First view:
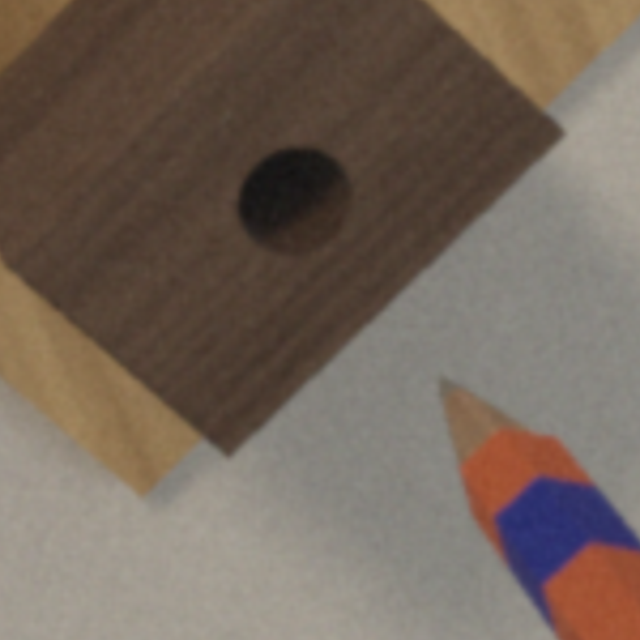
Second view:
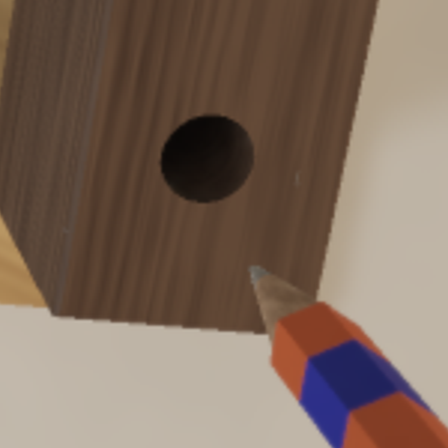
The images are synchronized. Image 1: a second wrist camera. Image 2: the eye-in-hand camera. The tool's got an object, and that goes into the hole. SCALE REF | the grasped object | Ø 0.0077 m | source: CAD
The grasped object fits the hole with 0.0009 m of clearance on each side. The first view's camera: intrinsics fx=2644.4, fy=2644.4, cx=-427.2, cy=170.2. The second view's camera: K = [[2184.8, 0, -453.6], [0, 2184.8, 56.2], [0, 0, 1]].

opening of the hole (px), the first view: [295, 201]
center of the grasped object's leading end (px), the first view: [442, 381]
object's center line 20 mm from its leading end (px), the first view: [532, 501]
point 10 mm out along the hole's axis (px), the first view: [326, 240]
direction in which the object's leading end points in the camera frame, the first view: [0.02, -0.32, 0.95]
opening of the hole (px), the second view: [207, 159]
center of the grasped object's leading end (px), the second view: [254, 269]
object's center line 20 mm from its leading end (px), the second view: [329, 363]
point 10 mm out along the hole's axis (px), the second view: [236, 194]
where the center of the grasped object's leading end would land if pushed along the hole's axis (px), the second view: [162, 150]
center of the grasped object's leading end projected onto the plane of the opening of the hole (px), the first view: [330, 240]
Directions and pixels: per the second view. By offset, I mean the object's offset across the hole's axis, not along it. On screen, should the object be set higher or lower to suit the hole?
lower
